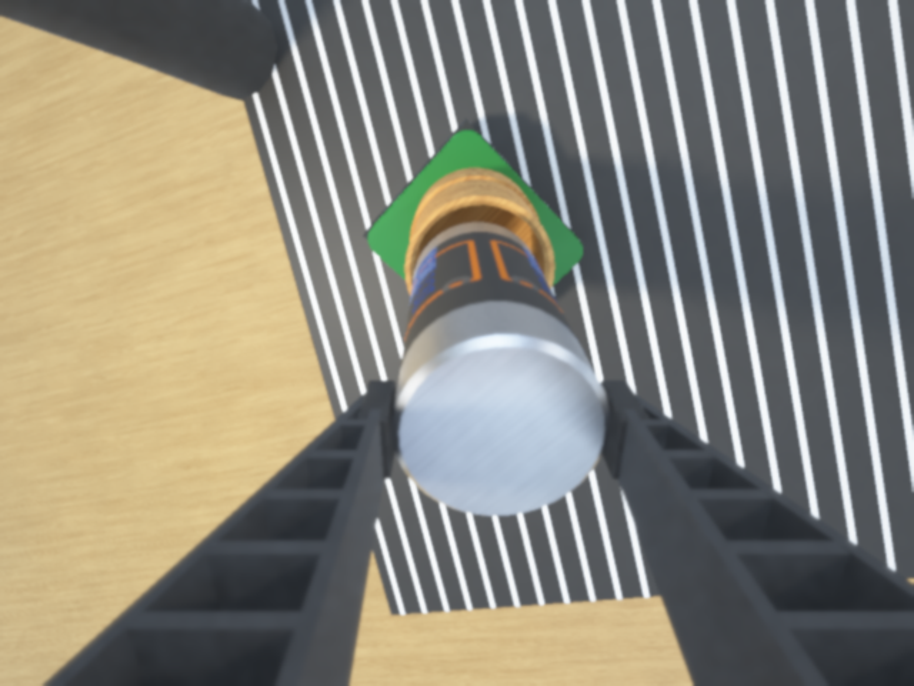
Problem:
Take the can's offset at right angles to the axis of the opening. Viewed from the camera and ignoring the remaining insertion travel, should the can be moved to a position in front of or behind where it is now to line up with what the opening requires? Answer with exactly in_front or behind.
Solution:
in_front

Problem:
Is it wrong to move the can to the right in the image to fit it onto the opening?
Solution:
No

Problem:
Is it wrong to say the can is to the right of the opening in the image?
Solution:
Yes

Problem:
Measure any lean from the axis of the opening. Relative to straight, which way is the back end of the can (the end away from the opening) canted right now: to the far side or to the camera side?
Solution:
Far side

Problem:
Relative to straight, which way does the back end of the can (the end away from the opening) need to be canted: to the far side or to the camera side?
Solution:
Camera side
